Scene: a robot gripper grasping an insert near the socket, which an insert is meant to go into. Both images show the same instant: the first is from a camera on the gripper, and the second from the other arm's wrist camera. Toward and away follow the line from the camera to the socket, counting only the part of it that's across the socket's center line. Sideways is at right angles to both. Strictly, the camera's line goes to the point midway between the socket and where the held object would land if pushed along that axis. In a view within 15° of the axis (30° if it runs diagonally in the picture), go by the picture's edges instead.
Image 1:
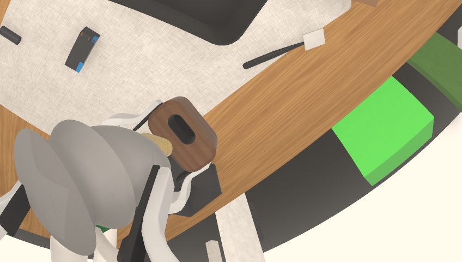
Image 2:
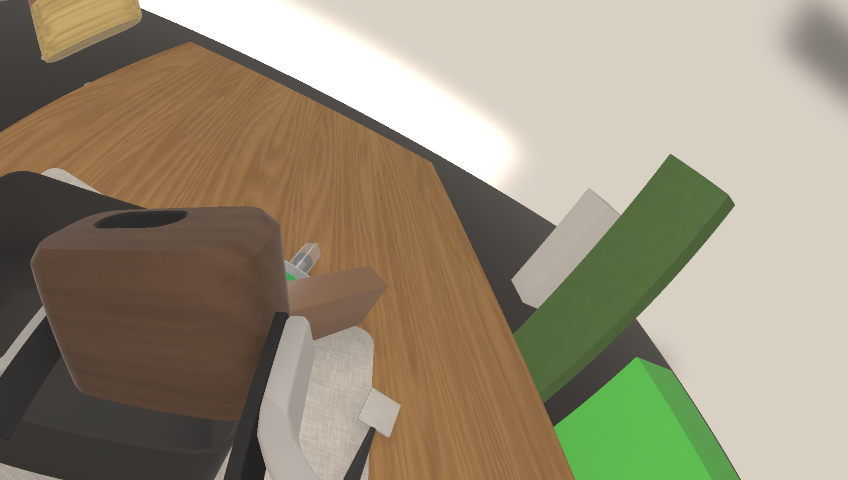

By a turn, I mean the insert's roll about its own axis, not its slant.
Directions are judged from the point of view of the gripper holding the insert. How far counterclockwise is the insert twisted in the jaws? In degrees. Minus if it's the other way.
-12
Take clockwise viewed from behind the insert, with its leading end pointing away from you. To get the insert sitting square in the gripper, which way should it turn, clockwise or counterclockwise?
Counterclockwise
